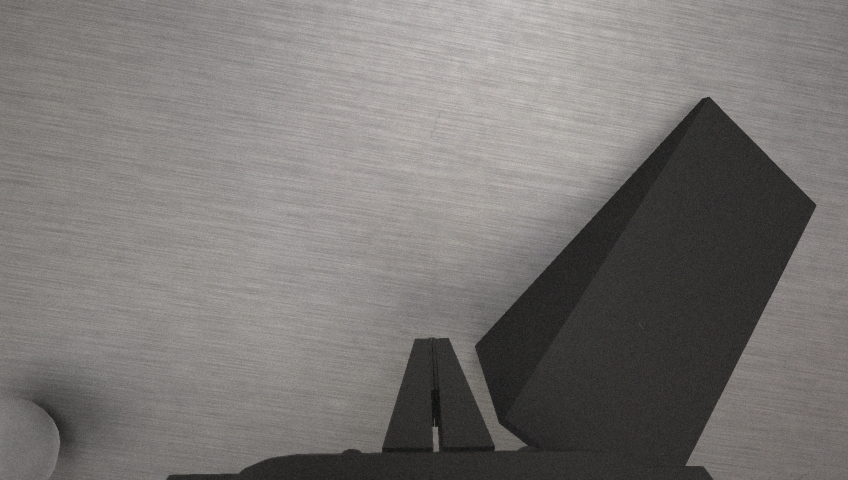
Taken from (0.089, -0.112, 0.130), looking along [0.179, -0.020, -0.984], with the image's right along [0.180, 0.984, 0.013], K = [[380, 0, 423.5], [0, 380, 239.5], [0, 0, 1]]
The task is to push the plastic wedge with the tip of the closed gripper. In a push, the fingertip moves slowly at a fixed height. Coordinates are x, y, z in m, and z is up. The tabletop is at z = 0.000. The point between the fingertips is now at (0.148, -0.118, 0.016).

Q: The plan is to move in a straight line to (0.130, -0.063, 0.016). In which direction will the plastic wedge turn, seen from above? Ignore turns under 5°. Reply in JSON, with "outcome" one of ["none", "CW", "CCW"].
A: {"outcome": "CW"}

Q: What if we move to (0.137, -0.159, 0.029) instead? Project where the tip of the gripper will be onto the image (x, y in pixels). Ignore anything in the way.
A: (285, 365)

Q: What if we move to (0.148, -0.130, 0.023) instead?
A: (394, 373)

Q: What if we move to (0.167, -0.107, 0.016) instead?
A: (475, 401)

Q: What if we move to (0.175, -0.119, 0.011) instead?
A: (444, 419)
